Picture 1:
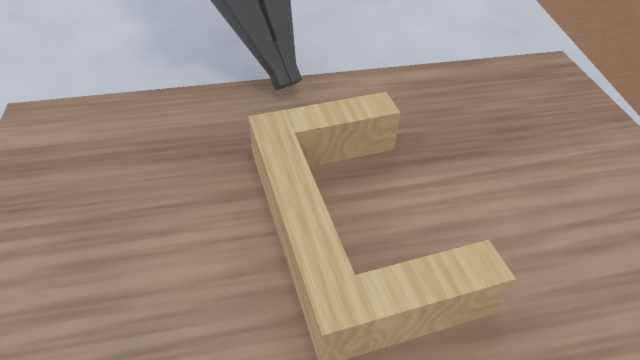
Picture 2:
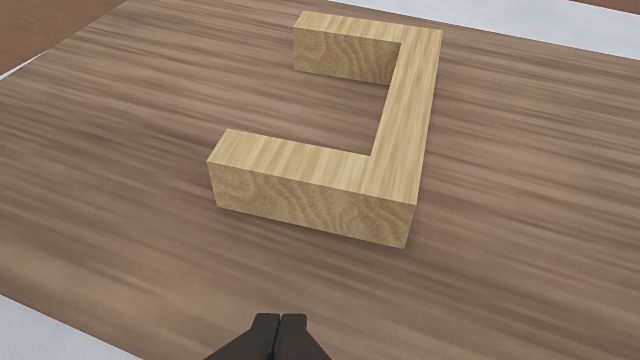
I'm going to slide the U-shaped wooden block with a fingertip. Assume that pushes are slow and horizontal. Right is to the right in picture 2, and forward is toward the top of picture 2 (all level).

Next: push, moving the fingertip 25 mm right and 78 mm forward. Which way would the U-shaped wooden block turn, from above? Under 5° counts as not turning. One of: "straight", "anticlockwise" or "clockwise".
straight

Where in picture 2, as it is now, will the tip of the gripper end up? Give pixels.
(353, 152)

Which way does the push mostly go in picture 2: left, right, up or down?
up

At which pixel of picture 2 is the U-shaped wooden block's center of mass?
(365, 111)

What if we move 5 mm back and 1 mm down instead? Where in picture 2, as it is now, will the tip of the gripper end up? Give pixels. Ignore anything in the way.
(280, 348)
